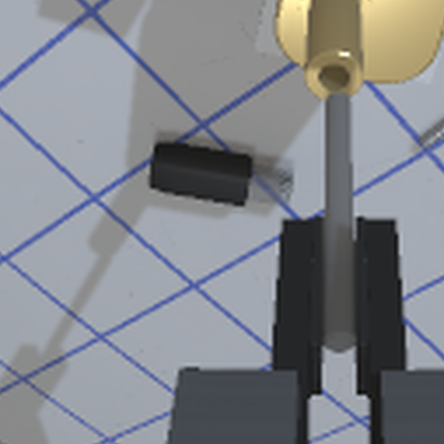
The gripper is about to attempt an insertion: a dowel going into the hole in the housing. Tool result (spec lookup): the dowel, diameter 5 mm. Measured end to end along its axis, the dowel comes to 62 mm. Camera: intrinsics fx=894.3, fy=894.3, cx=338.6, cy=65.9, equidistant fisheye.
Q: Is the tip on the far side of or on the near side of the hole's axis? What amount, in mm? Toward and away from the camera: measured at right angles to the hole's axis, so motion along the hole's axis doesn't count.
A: 5 mm to the far side

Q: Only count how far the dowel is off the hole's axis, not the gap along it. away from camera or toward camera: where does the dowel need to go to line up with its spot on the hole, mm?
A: toward camera, 5 mm

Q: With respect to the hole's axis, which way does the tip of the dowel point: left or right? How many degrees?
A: 0 deg

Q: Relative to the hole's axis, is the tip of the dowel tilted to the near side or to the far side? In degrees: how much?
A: 4 deg to the near side

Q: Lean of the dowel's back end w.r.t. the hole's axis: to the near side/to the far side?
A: Far side
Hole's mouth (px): (334, 77)
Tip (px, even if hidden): (338, 99)
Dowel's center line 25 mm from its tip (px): (338, 183)
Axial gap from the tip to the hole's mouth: 0 mm
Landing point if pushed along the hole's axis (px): (338, 99)
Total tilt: 4 deg
